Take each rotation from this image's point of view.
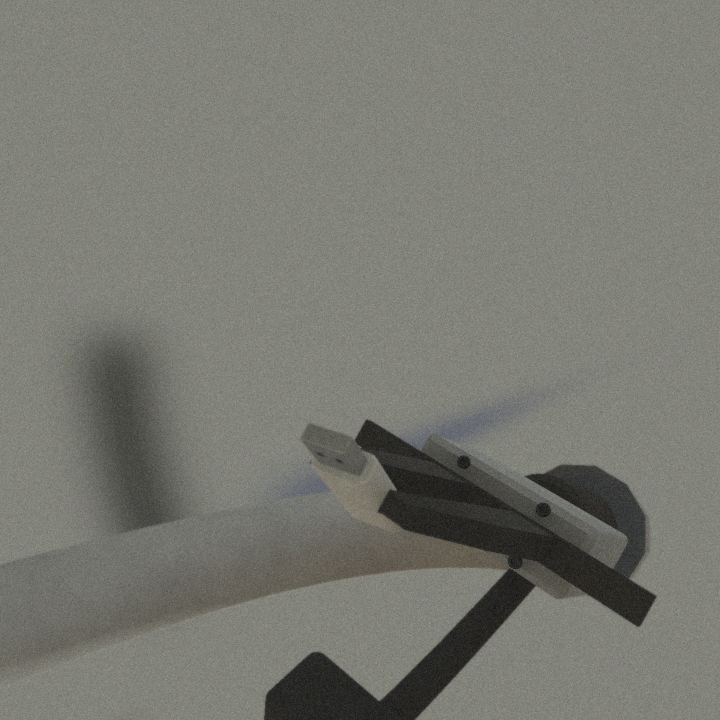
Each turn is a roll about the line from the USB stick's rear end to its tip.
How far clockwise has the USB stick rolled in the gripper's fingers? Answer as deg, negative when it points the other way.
-13
